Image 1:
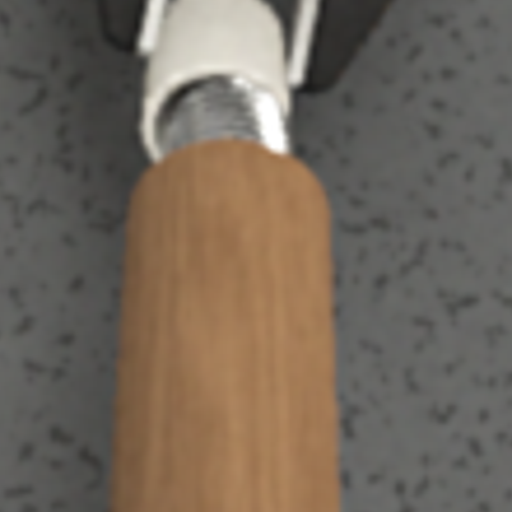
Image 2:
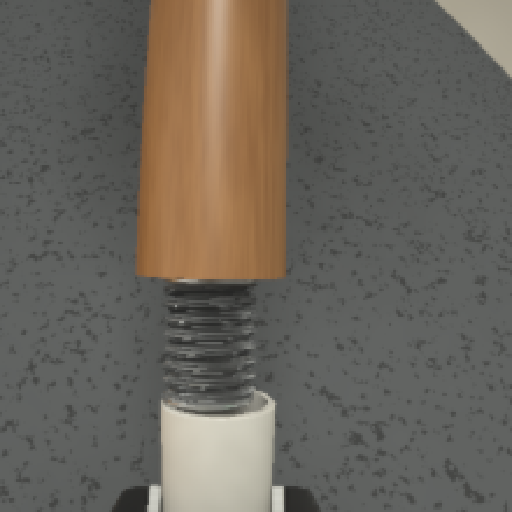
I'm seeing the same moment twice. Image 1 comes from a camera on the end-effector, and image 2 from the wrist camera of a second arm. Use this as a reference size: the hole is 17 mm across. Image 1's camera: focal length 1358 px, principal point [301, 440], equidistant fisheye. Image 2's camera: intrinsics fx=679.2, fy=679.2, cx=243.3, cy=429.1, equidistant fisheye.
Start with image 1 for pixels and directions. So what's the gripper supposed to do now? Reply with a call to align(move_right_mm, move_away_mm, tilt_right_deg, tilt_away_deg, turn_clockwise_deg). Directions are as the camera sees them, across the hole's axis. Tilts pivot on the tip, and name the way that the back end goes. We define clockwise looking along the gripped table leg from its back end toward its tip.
align(-1.9, 0.8, 1, -3, 0)
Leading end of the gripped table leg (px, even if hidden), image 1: [230, 127]
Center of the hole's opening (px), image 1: [216, 130]
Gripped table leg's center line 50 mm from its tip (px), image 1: [225, 389]
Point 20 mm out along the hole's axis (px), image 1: [216, 214]
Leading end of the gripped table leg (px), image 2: [208, 399]
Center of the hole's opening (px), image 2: [217, 400]
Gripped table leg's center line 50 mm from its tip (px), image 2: [215, 100]
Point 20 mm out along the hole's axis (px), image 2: [219, 283]
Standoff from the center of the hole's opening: 0 mm
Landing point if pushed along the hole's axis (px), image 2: [208, 402]
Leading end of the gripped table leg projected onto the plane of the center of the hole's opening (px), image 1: [230, 125]
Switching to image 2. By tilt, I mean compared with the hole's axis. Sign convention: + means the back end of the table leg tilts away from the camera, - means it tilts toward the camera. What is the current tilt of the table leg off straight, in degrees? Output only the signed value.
+3
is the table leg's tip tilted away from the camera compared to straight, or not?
no
